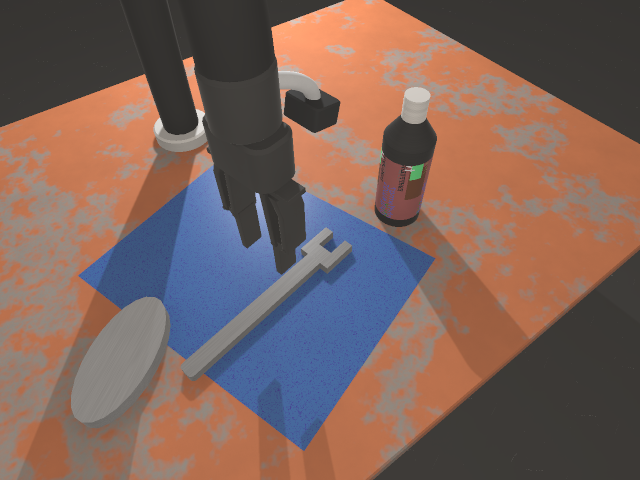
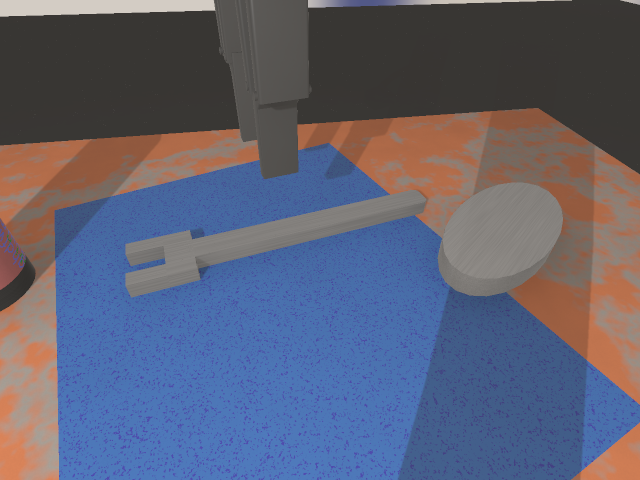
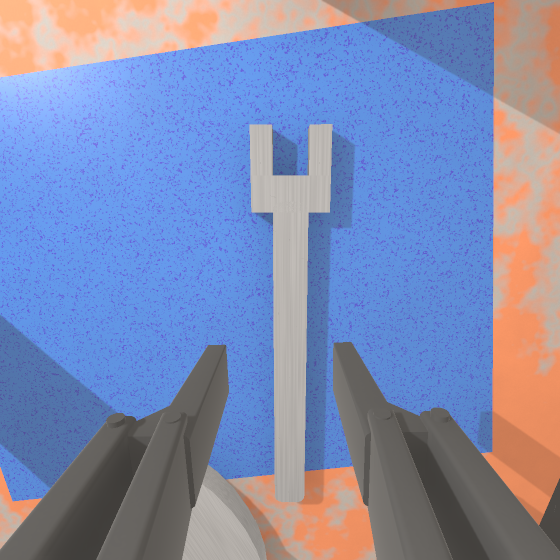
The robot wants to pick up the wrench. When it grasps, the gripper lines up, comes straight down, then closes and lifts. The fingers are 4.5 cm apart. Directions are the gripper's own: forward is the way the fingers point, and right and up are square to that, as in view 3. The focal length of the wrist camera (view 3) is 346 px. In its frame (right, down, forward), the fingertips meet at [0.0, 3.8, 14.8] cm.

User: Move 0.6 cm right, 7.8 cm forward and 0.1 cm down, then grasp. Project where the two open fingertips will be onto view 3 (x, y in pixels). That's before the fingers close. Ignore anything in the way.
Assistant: [256, 314] and [325, 312]

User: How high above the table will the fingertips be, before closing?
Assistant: 0.5 cm

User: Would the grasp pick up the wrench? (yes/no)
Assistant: yes

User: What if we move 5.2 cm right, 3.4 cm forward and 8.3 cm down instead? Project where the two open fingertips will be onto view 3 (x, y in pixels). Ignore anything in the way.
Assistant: [336, 472] and [415, 471]

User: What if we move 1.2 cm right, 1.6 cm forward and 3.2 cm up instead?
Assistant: [255, 288] and [355, 285]

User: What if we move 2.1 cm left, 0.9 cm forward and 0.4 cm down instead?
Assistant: [184, 369] and [283, 367]

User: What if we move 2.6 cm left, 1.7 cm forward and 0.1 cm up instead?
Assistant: [177, 350] and [272, 348]
